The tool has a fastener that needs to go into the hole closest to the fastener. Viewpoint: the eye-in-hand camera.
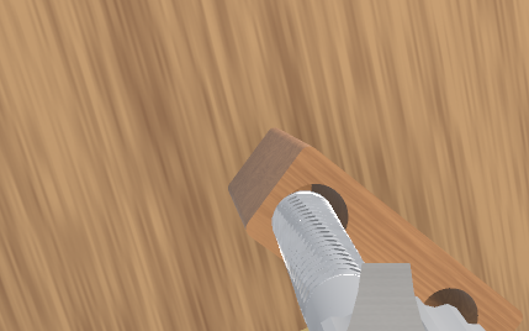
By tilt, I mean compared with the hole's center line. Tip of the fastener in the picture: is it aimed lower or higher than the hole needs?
higher

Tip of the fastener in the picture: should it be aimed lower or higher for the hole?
lower

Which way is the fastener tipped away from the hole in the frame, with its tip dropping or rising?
rising

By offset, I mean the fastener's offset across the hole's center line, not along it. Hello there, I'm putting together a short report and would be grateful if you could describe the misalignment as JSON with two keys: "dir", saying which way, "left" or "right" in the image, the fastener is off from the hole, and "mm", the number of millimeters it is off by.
{"dir": "left", "mm": 4}

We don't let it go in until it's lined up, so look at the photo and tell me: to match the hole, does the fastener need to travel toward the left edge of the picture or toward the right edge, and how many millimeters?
Toward the right edge, 4 mm
